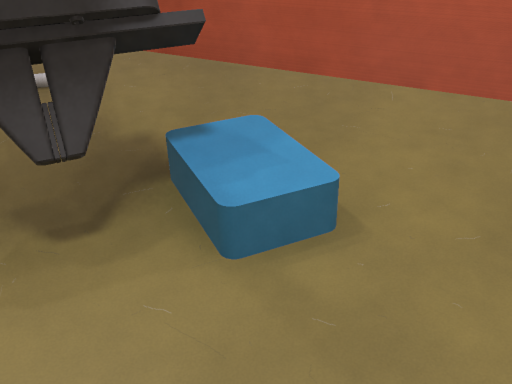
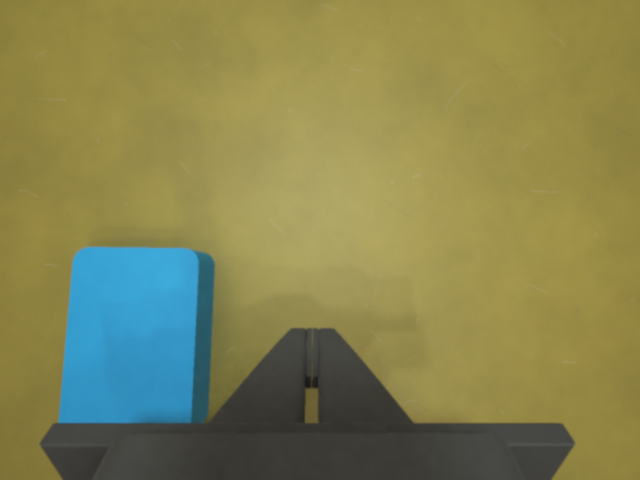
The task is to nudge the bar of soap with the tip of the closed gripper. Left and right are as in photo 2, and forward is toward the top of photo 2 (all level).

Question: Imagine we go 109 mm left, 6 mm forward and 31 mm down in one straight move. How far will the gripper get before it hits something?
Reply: About 57 mm
